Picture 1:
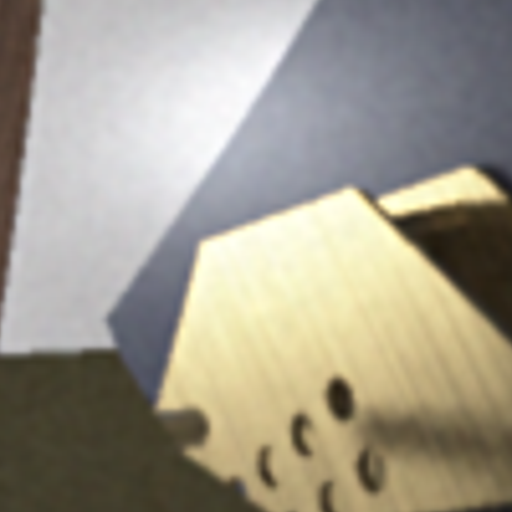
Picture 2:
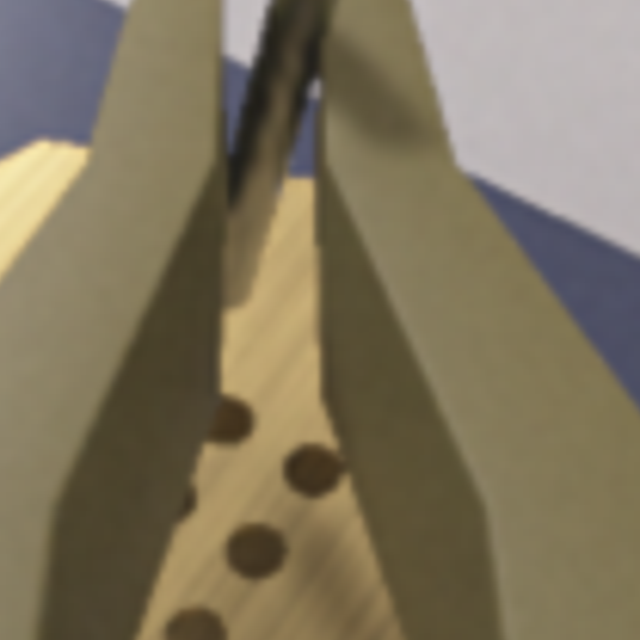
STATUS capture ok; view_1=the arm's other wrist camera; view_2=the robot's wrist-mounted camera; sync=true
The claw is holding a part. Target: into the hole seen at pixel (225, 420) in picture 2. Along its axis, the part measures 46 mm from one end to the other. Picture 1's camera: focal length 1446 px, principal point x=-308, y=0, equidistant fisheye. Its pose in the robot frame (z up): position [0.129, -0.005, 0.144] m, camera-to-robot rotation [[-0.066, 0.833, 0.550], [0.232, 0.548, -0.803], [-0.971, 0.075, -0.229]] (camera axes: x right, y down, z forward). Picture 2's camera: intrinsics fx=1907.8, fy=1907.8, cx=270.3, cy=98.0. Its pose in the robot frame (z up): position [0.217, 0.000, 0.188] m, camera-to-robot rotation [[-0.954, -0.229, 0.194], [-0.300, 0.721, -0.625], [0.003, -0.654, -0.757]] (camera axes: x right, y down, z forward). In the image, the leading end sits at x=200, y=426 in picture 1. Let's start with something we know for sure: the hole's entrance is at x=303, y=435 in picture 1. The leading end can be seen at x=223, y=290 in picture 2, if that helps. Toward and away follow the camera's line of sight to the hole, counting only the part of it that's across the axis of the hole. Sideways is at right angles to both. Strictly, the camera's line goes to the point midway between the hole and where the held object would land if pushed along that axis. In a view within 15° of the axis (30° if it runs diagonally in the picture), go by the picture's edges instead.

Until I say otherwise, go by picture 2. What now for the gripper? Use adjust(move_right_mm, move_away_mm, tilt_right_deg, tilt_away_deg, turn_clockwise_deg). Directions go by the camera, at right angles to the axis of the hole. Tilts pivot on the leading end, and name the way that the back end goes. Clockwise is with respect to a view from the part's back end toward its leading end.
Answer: adjust(-0.1, -6.2, -9, 4, 0)
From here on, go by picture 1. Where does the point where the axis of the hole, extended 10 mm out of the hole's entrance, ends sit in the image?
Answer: x=231, y=454
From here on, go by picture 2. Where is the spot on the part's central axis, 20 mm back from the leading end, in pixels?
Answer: x=261, y=151
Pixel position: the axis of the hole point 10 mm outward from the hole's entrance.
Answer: x=223, y=355
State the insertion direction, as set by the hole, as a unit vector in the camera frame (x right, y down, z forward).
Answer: [0.00, 0.65, 0.76]
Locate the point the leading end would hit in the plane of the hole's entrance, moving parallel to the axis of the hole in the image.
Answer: x=225, y=358
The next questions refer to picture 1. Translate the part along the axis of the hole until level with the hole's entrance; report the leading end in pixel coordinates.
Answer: x=273, y=408
